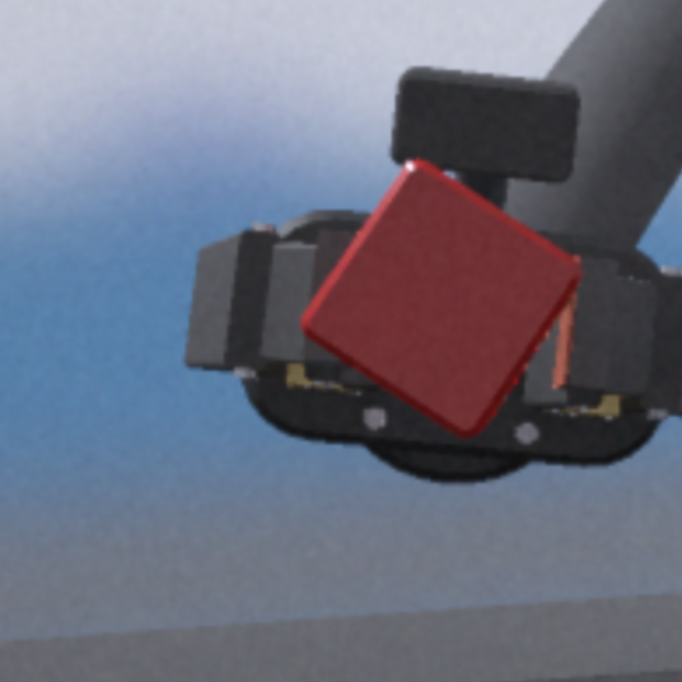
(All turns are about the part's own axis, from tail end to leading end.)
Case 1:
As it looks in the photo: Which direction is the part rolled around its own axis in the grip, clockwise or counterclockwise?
clockwise

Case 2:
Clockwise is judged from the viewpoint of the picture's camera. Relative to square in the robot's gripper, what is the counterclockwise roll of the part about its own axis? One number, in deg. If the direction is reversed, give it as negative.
-27

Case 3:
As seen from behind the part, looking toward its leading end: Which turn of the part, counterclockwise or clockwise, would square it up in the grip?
clockwise

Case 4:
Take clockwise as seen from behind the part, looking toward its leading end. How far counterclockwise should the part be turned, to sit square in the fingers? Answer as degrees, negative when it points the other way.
-27
